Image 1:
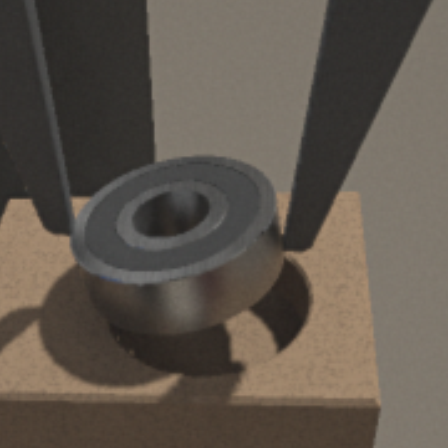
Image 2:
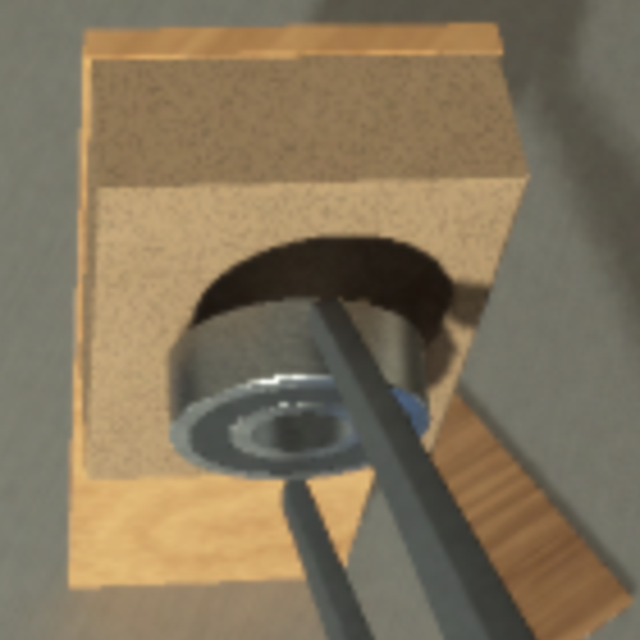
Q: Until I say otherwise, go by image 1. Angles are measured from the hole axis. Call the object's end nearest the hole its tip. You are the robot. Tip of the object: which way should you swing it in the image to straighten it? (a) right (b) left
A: b
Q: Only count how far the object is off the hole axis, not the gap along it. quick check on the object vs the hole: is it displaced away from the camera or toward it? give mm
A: away from the camera, 5.2 mm
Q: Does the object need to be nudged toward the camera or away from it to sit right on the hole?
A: Toward it
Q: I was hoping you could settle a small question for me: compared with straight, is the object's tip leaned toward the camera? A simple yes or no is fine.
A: Yes
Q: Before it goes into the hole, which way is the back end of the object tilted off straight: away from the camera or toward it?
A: The back end is tilted 3° away from the camera.
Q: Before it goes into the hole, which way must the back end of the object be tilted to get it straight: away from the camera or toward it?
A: The back end must be tilted 3° toward the camera.
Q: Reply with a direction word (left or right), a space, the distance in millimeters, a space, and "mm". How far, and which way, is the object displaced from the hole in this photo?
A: left 4.0 mm
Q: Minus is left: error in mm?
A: -4.0 mm
